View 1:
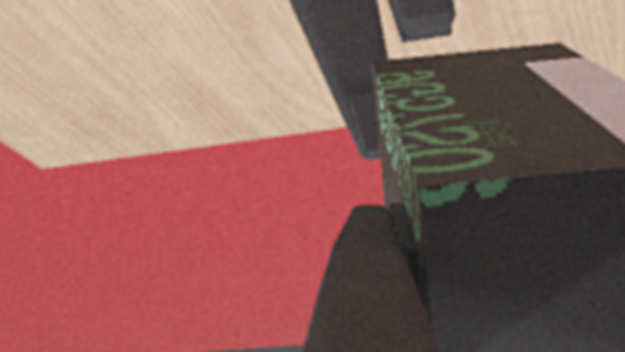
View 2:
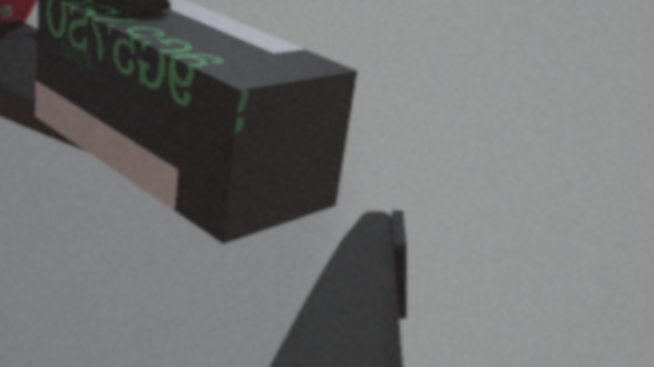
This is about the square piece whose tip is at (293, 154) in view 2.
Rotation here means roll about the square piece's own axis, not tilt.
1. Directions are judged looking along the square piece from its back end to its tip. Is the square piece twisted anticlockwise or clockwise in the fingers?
anticlockwise

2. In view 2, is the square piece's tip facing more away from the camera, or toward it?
toward

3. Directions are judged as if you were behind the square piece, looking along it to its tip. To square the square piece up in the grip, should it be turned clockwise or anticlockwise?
clockwise
